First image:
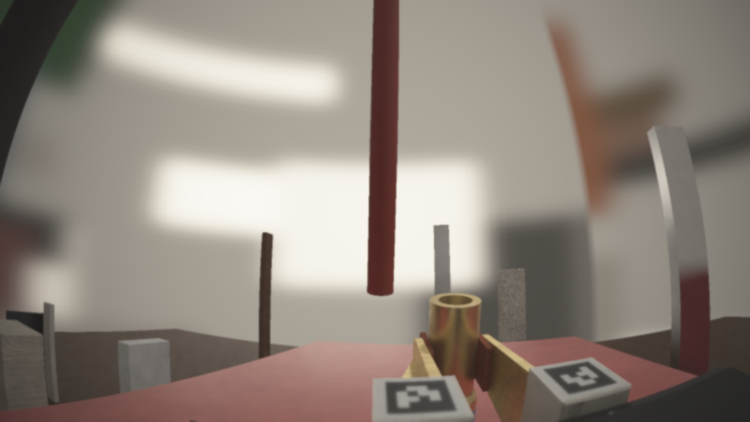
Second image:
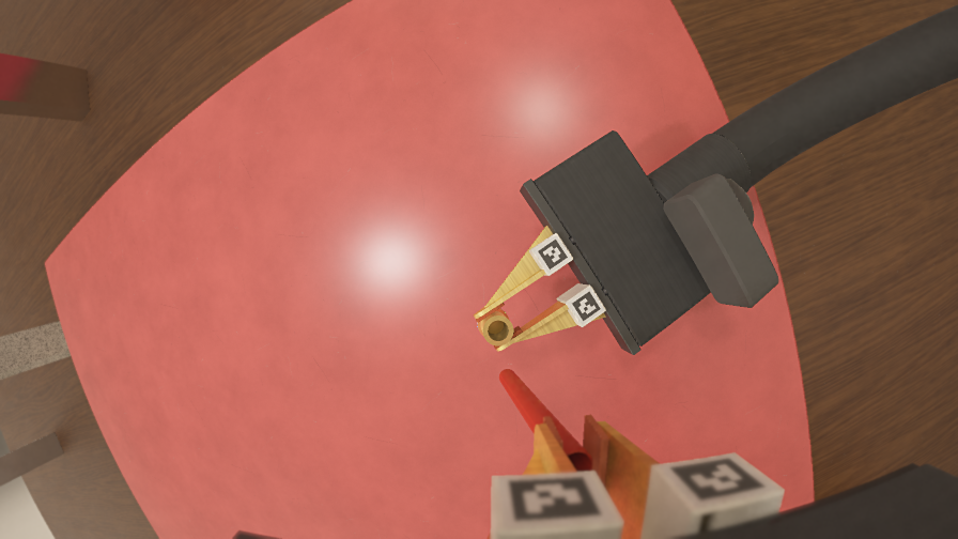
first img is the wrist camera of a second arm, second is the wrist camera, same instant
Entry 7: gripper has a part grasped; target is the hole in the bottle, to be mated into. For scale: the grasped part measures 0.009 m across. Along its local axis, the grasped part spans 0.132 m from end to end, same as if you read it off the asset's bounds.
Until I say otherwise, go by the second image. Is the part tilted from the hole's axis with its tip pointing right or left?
Left
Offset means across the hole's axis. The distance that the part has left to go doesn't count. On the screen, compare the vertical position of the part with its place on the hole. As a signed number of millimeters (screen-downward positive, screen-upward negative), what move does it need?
-24.9 mm
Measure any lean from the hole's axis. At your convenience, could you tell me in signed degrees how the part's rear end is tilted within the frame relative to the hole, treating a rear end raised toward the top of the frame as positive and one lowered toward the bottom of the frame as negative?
+3°
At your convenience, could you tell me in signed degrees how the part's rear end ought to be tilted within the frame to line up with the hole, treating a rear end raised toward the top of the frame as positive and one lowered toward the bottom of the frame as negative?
-3°
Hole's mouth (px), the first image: (455, 299)
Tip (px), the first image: (380, 291)
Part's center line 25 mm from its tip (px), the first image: (382, 217)
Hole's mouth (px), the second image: (498, 330)
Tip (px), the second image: (507, 377)
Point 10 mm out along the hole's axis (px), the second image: (499, 333)
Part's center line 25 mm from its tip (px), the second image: (514, 386)
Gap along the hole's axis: 0.4 mm
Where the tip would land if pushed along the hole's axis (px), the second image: (507, 376)
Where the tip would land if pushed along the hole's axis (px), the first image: (380, 293)
